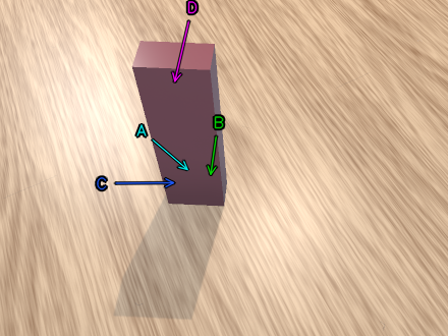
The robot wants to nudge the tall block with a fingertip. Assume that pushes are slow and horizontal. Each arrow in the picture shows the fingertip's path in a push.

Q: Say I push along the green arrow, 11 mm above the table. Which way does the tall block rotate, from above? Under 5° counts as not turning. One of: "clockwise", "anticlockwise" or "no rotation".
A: clockwise
